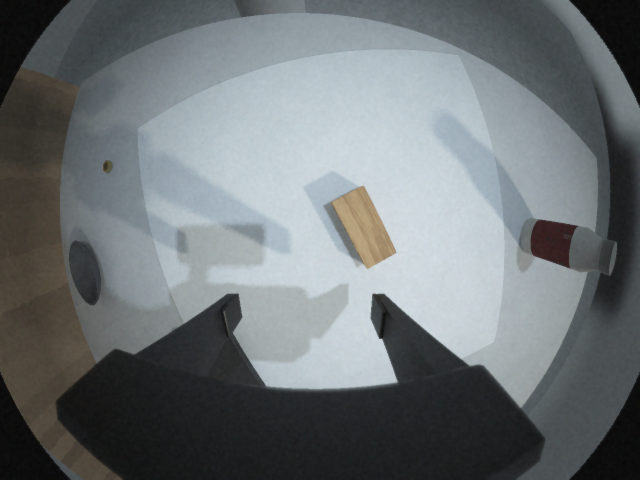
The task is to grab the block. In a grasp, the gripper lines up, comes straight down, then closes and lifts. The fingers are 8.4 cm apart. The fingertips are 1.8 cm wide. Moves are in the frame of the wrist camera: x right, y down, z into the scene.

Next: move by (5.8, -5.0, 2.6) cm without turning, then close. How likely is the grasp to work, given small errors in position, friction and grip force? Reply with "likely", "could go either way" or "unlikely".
likely
